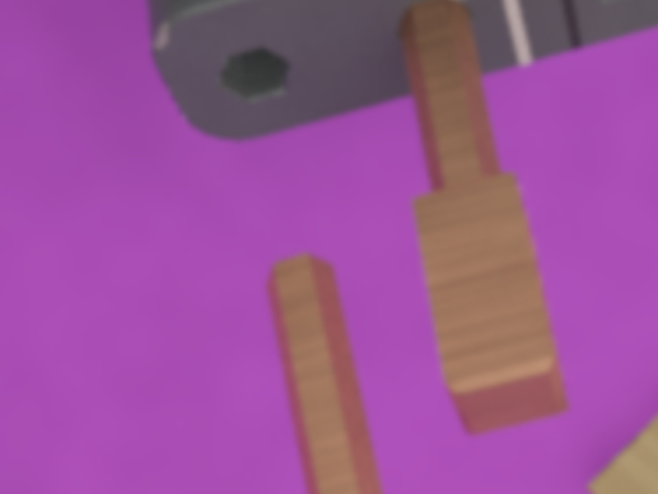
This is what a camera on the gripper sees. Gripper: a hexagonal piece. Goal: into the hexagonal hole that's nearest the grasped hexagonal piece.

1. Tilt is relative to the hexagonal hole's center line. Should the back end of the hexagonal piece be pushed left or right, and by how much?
Left, 3°

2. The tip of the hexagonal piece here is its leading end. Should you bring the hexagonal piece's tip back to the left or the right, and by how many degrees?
The right, 3°

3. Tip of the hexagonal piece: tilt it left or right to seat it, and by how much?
Right by 3°

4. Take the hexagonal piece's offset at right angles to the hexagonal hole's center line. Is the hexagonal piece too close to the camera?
No.

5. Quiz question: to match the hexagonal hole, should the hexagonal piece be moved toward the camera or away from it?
Toward it

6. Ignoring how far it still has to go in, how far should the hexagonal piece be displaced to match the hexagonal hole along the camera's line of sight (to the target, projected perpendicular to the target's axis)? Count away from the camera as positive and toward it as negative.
-2 mm

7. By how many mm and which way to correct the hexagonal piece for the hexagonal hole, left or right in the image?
2 mm left

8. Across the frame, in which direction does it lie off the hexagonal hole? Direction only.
right

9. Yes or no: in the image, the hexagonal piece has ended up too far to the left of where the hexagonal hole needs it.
No
